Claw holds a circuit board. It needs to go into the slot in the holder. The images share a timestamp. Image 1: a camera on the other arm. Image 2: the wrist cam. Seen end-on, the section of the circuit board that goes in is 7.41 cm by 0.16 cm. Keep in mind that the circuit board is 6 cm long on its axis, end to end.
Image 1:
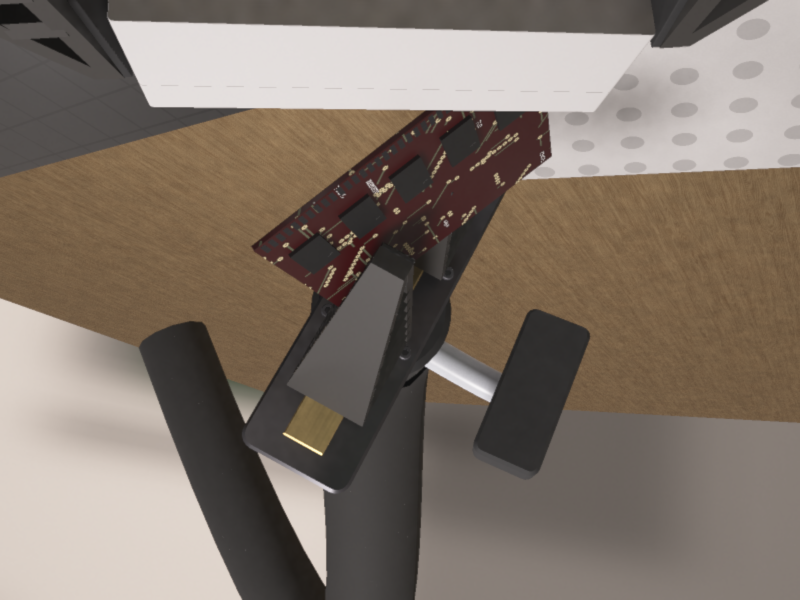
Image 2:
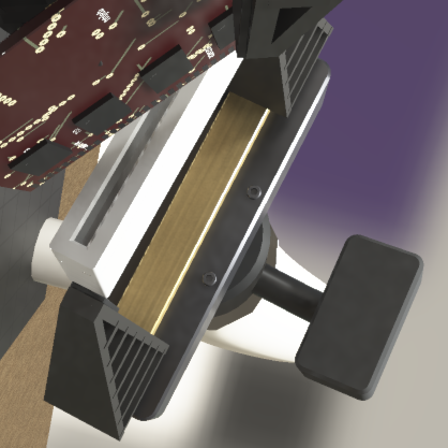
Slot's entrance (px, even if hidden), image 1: (380, 82)
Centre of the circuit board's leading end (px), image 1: (392, 139)
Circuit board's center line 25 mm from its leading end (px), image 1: (419, 186)
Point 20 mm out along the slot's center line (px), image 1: (372, 133)
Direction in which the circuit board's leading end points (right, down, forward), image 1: [-0.25, -0.23, -0.94]
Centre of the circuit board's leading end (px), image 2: (175, 87)
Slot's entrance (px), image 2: (164, 97)
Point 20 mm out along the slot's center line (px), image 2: (160, 43)
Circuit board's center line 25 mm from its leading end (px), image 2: (149, 56)
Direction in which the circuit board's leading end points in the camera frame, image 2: [0.15, -0.11, 0.98]
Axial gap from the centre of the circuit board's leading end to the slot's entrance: 13.1 mm
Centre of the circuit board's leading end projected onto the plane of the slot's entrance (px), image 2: (176, 119)
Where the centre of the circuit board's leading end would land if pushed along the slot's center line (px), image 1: (399, 106)
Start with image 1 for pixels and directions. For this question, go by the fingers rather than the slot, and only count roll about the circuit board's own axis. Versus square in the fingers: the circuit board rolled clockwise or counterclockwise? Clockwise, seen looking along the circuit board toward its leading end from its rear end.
Counterclockwise
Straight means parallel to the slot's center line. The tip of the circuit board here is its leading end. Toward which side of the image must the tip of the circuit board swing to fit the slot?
Right
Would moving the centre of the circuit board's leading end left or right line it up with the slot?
Left
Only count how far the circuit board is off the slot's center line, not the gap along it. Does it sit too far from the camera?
No.
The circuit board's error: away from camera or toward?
Toward the camera.
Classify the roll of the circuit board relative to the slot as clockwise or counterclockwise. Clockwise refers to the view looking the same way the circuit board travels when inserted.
Clockwise
